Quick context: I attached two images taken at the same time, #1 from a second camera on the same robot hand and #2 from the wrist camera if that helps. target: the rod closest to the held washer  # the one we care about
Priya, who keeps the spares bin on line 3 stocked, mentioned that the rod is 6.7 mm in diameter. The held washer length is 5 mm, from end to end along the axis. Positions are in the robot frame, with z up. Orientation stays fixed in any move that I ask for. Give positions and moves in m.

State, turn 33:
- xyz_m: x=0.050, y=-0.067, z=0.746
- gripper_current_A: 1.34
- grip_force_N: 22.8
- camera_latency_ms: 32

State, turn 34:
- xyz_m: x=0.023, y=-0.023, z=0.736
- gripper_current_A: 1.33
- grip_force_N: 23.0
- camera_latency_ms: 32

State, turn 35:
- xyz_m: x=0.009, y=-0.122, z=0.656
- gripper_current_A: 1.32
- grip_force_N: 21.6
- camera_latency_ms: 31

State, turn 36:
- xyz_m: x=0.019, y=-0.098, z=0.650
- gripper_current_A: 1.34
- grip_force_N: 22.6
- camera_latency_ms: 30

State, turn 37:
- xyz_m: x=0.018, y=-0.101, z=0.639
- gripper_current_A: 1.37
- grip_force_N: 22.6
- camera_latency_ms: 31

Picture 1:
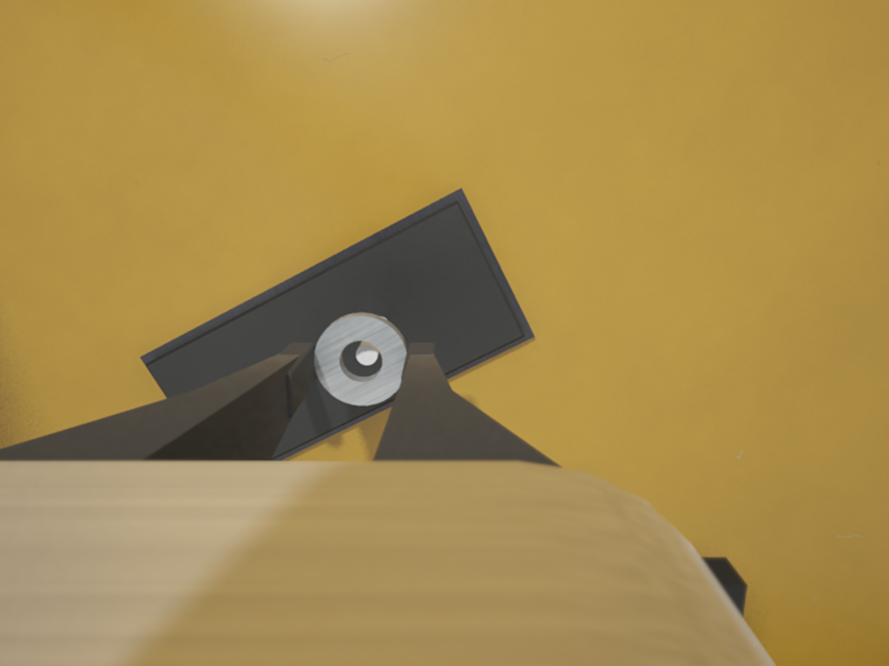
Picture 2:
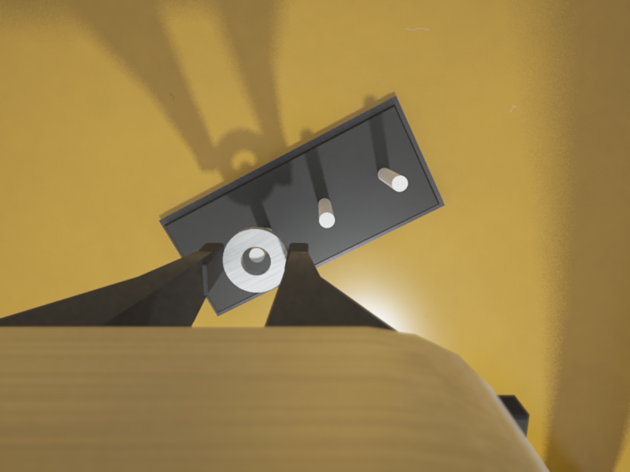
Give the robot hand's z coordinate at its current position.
0.639 m
